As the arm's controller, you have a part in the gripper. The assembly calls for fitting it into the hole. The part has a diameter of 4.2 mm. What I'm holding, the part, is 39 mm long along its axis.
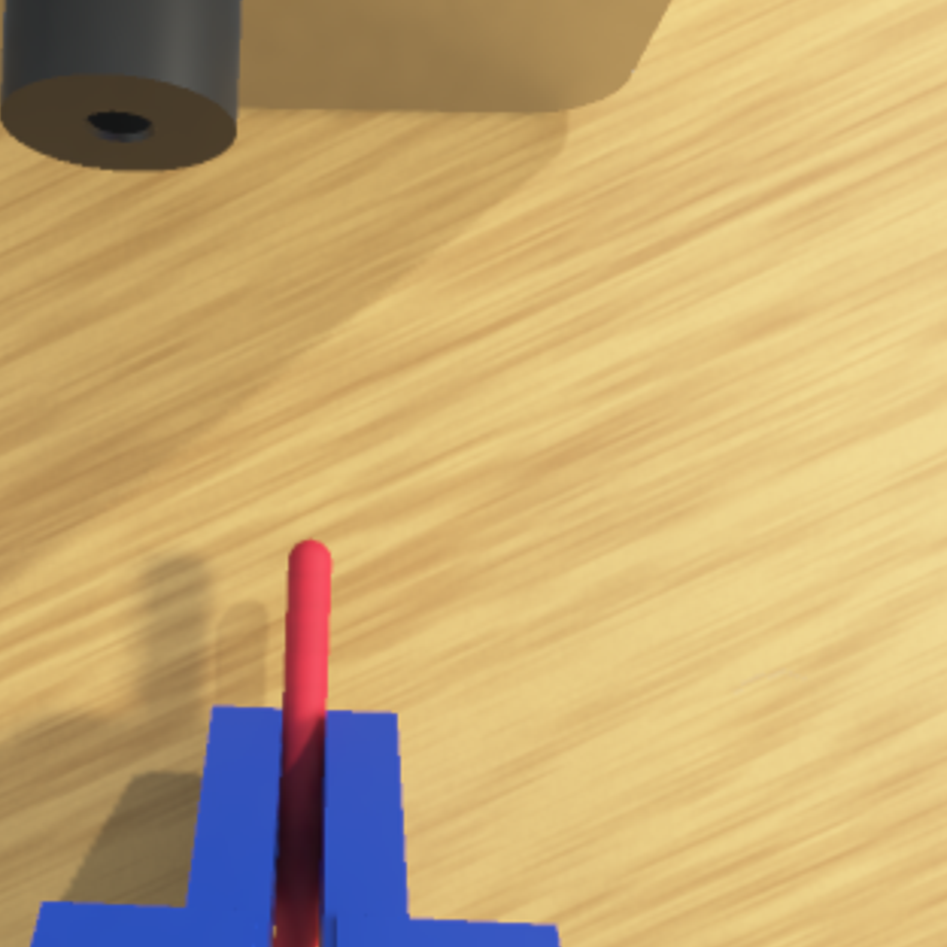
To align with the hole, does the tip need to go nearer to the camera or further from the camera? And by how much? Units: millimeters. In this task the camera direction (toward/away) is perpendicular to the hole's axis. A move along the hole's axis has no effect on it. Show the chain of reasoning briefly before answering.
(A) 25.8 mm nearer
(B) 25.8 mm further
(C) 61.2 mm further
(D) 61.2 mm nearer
Tip at (310, 539), hole at (119, 127)
Gap along the axis ≈ 27.9 mm
Pushed straight in, it lands at (321, 247)
Its miss has a component of 109.1 px further from the camera
Scale that way ≈ 4.23 px/mm
Offset = 109.1 / 4.23 = 25.8 mm
Answer: A
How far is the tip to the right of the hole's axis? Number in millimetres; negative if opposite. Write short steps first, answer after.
Tip at (310, 539), hole at (119, 127)
Gap along the axis ≈ 27.9 mm
Pushed straight in, it lands at (321, 247)
Its miss has a component of 204.2 px to the right
Scale that way ≈ 11.71 px/mm
Offset = 204.2 / 11.71 = 17.4 mm
Answer: 17.4
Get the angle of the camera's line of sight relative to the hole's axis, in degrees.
68°
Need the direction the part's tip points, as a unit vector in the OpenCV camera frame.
[0.04, -1.00, 0.02]
